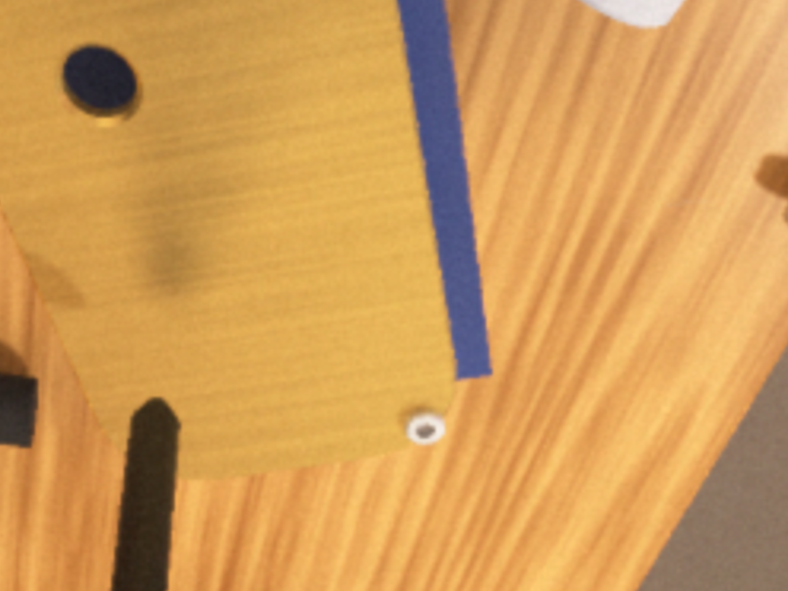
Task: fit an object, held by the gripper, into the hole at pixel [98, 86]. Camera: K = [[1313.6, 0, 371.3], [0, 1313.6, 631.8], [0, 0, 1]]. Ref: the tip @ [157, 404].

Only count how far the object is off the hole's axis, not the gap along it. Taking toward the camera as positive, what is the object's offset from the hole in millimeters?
-34 mm

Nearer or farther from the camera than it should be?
farther

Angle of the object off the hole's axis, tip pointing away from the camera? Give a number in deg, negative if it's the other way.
+1

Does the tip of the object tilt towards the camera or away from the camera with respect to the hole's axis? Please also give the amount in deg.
1° away

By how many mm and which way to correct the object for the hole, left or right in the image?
12 mm left

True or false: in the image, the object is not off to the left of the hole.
True

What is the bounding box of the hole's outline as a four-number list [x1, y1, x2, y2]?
[60, 49, 136, 121]

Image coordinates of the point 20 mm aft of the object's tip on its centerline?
[146, 518]

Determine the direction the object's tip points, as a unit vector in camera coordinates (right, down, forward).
[-0.04, -0.77, 0.64]

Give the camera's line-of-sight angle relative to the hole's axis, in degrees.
30

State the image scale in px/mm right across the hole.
9.5

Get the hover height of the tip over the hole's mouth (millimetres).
12

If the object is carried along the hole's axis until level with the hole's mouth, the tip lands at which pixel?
[164, 345]

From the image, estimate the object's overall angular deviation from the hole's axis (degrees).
1
